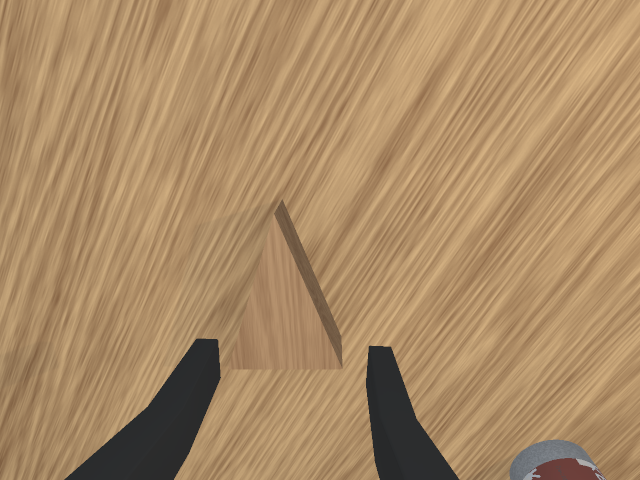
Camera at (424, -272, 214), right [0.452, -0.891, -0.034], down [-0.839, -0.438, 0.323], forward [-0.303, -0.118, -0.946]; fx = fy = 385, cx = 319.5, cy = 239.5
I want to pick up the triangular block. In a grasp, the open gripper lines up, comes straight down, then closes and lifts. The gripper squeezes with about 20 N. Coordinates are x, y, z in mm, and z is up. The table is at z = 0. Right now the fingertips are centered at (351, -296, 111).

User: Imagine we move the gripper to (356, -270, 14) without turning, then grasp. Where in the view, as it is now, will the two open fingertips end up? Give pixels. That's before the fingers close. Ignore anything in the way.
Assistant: (229, 224) and (315, 227)

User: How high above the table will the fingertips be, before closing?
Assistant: 14 mm

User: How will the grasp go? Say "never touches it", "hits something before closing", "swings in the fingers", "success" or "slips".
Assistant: success

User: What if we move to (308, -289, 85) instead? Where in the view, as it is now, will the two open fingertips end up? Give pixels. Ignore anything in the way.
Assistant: (183, 392) and (296, 397)

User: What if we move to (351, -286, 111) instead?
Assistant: (190, 346) and (339, 353)

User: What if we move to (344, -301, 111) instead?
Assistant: (227, 380) and (372, 387)

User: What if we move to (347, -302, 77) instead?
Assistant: (254, 321) and (369, 326)
